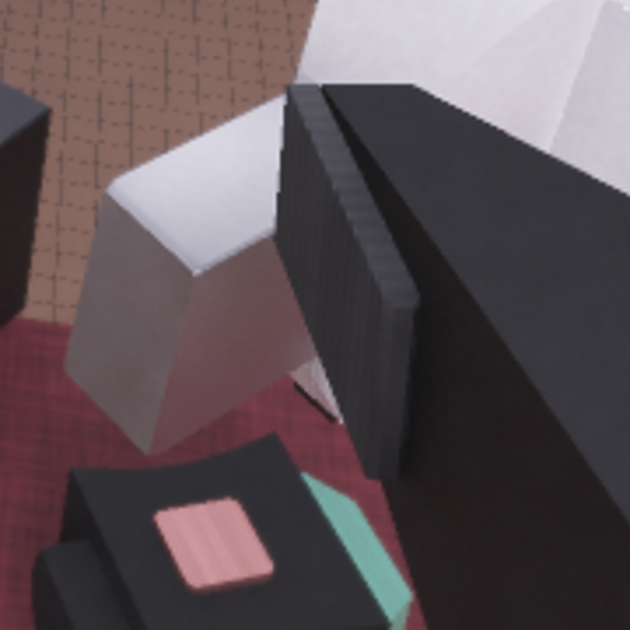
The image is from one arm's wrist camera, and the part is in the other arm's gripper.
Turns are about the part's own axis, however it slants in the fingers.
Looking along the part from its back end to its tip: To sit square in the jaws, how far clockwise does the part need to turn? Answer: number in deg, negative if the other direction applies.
+5
